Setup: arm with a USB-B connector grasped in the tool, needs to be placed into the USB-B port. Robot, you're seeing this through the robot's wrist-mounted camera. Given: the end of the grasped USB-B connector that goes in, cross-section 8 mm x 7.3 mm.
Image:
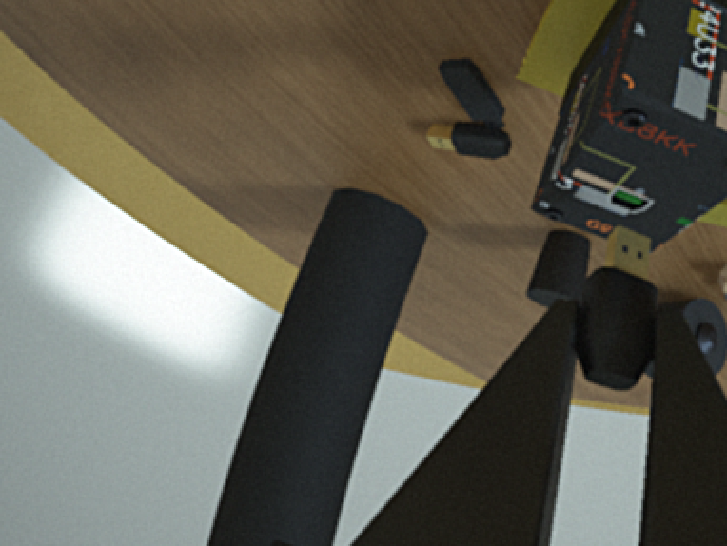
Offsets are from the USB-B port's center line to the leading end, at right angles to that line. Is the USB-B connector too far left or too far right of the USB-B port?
right

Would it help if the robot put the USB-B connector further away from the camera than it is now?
Yes

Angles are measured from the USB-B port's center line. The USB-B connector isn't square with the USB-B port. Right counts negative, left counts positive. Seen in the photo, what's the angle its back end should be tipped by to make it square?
5°

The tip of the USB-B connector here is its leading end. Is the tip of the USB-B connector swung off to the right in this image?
No.

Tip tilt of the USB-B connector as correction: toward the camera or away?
As correction, the tip should be tilted 14° toward the camera.
